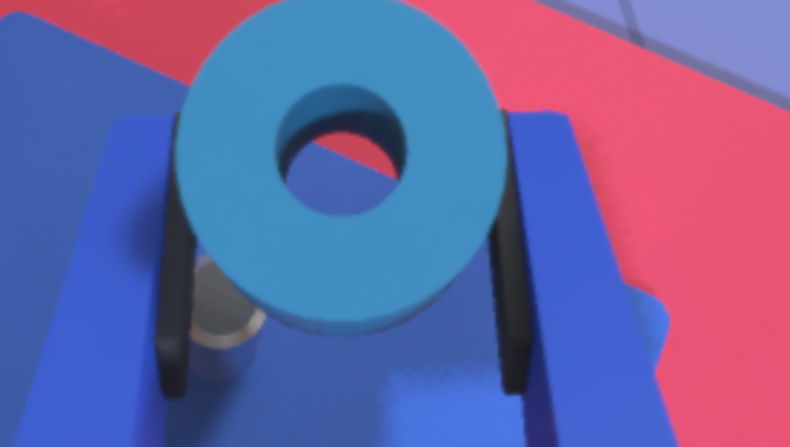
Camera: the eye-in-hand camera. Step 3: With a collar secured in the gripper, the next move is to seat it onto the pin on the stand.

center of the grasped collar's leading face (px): (341, 189)
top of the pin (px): (221, 297)
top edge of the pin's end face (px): (222, 260)
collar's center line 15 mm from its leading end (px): (341, 159)
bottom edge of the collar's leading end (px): (342, 337)
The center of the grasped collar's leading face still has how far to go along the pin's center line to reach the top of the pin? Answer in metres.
Unclear from nearly end-on: probably 0.0060 to 0.0210 m. A side view would help.
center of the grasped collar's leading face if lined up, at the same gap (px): (223, 261)
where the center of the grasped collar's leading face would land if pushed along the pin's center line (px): (326, 233)
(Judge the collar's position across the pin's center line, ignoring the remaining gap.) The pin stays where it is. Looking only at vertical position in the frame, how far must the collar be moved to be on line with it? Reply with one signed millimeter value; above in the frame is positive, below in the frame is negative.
-5.8 mm
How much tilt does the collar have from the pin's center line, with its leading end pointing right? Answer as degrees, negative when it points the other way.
5
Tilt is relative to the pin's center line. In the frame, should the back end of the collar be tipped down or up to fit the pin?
up
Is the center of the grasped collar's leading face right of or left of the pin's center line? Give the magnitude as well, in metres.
right, 0.0094 m
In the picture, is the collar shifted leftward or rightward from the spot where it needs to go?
It's shifted rightward.
